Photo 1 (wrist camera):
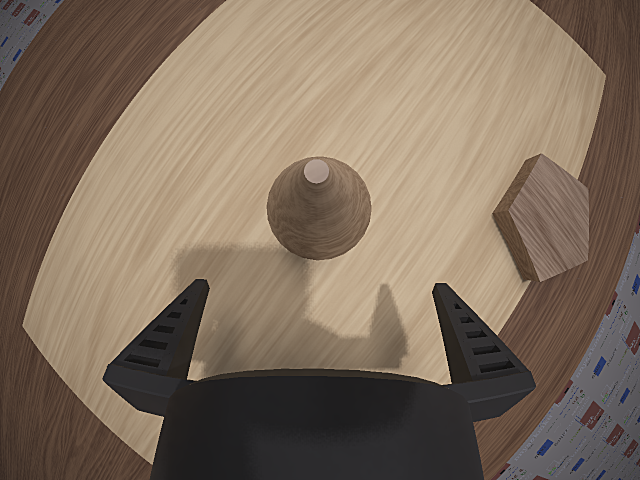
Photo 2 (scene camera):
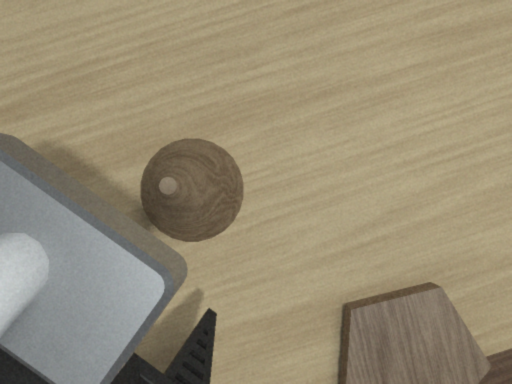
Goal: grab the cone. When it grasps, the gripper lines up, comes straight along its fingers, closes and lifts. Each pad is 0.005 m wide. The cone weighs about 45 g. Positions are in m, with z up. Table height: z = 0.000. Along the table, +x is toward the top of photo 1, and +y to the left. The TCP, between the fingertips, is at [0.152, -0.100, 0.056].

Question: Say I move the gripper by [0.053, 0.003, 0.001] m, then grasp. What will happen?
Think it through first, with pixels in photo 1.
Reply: Open fingertips: [204, 142] and [424, 143]
Their height above the table: 0.058 m
Way in: clear.
The fingers overlap it by 0.029 m from their tips.
Width at the pads: 0.011 m
Once gripped, the pads press on it about 20° from head-on.
Weight: about 45 g
Center of mass: [318, 201]
The pads can hold that.
Answer: It's held firmly, and lifts cleanly.

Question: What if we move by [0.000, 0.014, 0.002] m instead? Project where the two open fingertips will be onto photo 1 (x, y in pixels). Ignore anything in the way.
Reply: [174, 283] and [399, 289]

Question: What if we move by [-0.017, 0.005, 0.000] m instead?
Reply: [199, 328] and [419, 334]

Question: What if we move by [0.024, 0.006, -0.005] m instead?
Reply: [198, 218] and [415, 221]

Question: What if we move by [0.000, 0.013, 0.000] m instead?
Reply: [177, 282] and [399, 288]

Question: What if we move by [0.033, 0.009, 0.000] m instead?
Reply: [188, 195] and [411, 197]

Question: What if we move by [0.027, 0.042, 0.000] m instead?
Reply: [119, 212] and [319, 211]

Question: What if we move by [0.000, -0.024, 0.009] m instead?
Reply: [268, 289] and [502, 287]
